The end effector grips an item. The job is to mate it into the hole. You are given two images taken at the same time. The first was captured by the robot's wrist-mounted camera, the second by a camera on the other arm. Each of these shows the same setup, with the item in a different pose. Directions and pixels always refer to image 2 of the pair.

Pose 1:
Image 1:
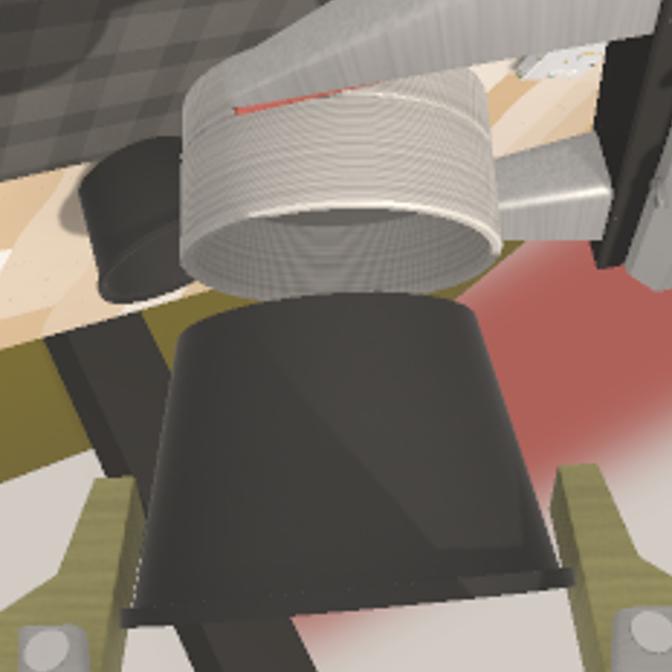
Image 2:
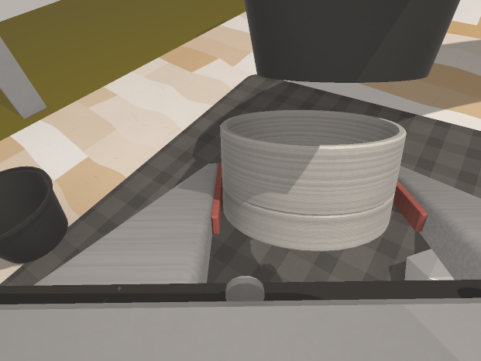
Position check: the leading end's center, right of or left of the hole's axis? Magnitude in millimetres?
right, 5.9 mm

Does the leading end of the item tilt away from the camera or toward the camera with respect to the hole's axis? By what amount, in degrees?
away, 2°

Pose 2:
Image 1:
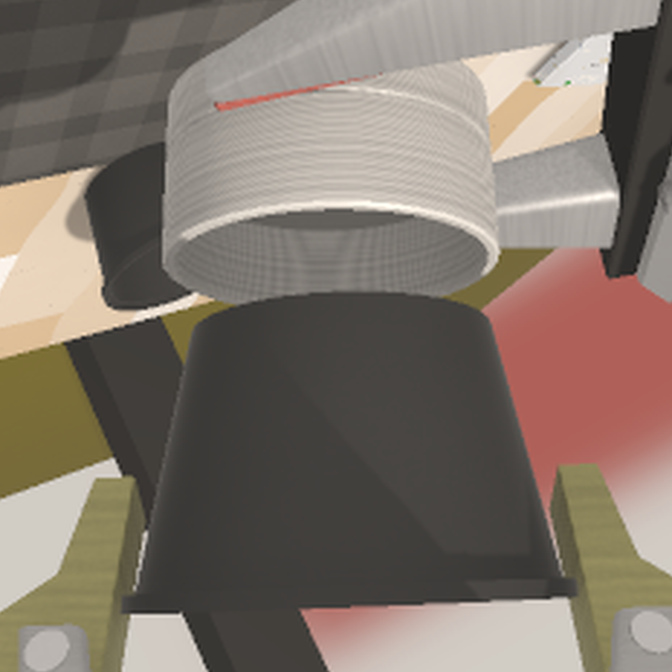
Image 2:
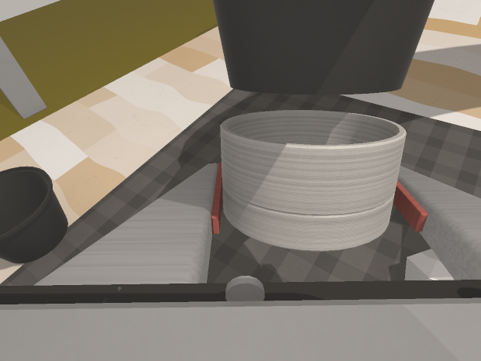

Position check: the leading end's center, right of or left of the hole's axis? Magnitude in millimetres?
right, 0.1 mm

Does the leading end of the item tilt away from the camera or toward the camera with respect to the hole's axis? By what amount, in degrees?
0°

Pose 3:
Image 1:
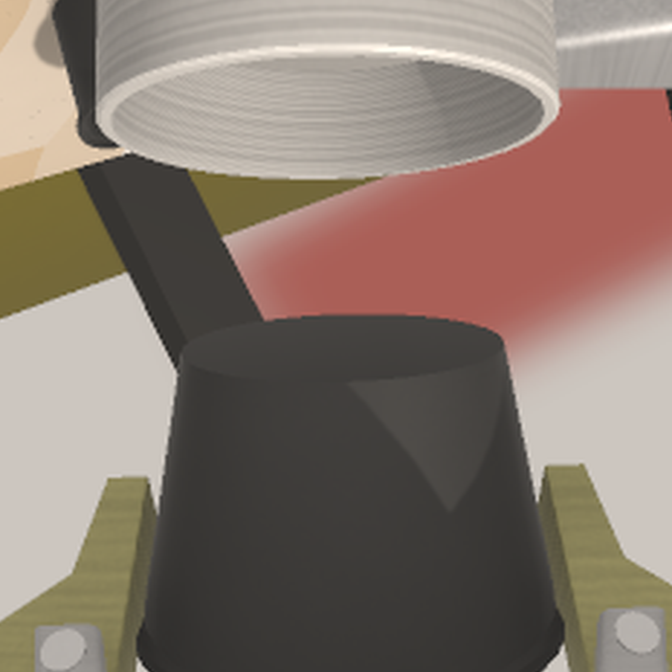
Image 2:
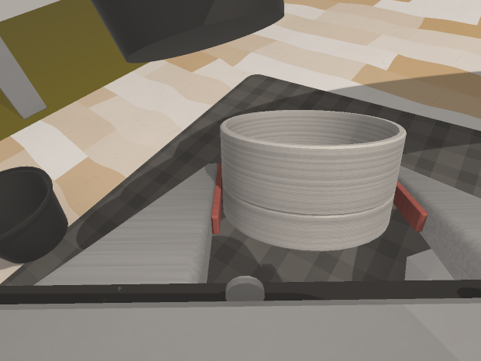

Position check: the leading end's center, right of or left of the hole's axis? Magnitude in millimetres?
left, 25.9 mm

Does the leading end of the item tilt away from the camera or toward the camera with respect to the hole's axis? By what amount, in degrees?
toward, 2°

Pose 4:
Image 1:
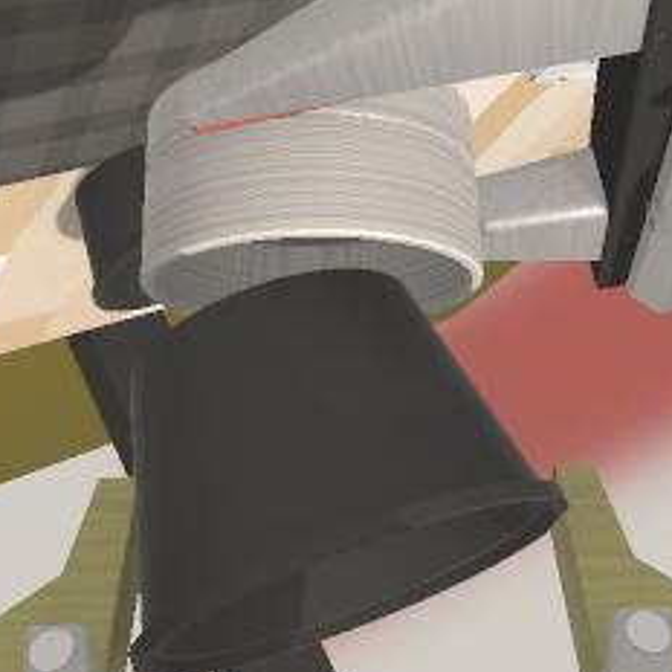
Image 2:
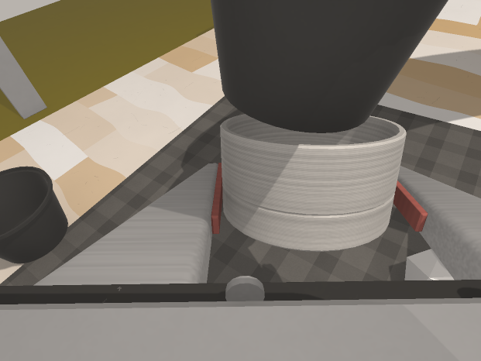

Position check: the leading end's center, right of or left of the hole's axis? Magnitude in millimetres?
left, 3.7 mm

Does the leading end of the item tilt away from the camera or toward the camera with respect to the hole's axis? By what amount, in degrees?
away, 18°

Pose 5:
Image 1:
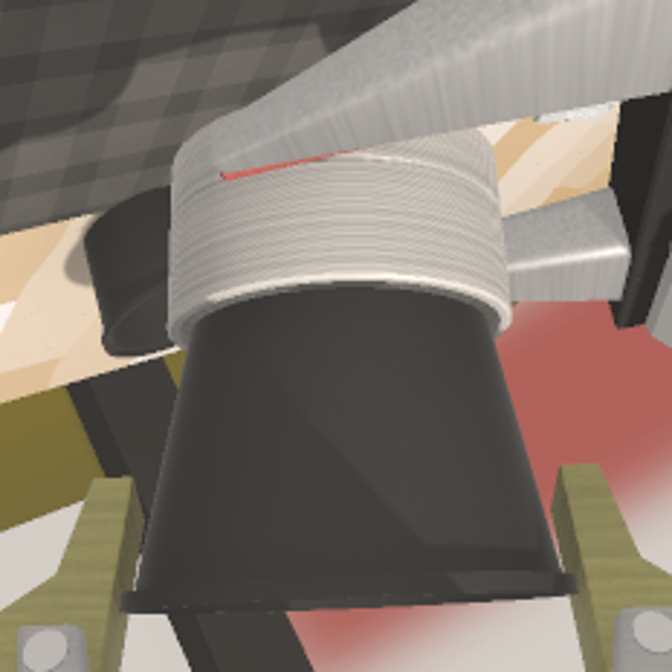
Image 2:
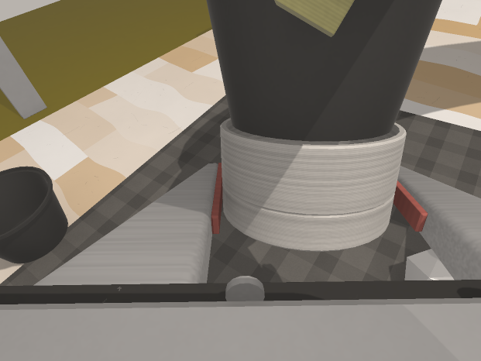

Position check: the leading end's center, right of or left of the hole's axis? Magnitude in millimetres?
0.0 mm

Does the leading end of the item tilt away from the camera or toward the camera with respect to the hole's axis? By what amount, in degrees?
0°
